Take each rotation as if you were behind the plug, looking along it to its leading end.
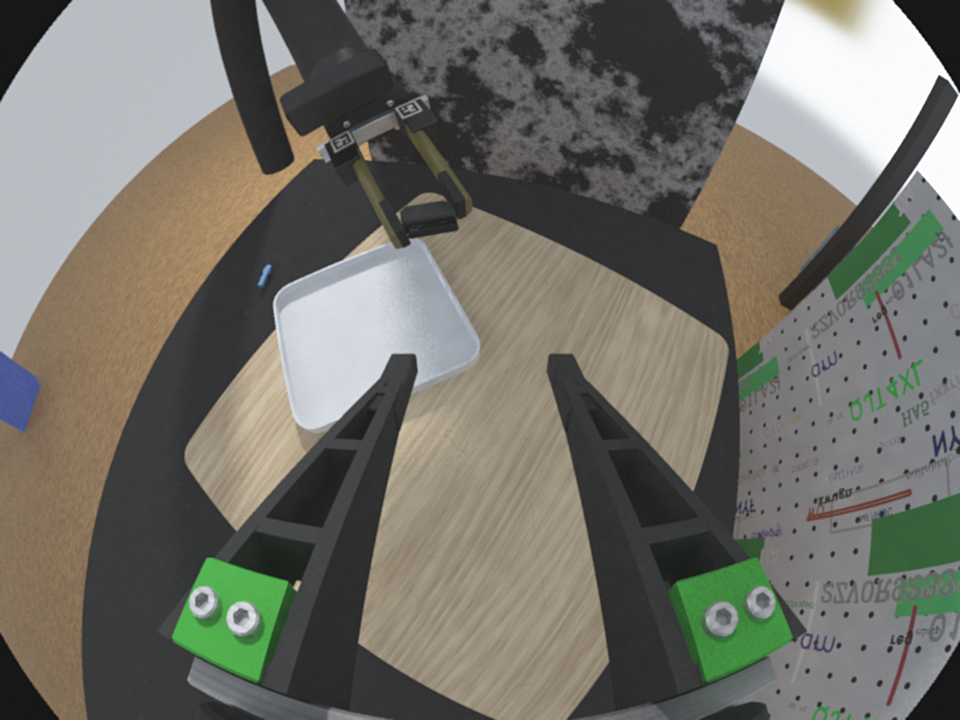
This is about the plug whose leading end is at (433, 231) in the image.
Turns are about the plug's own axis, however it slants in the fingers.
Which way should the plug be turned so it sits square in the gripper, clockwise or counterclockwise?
clockwise
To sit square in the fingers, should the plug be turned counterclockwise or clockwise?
clockwise
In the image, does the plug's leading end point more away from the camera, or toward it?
toward
